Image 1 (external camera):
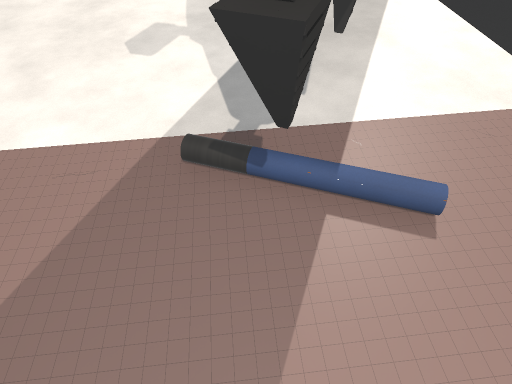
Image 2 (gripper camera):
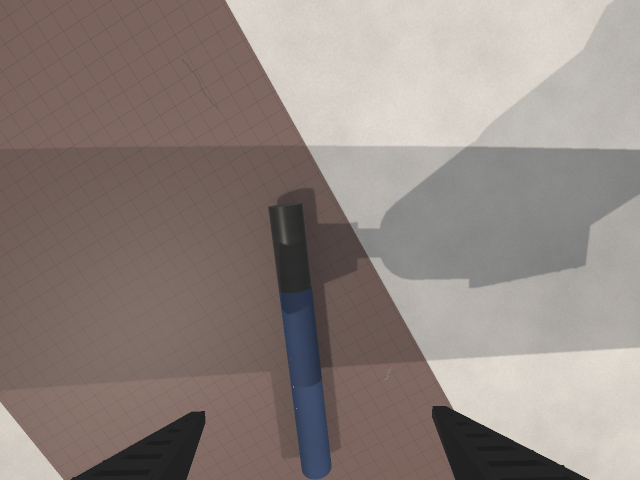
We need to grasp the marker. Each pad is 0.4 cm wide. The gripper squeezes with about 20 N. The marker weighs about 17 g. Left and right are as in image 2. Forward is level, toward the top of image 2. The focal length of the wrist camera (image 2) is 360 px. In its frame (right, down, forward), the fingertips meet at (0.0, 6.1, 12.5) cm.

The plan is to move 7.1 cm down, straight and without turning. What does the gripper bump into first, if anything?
The table

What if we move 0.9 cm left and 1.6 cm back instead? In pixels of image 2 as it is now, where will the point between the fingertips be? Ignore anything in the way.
(294, 453)

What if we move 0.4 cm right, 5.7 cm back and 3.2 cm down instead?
(326, 479)

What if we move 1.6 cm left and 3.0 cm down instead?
(280, 369)
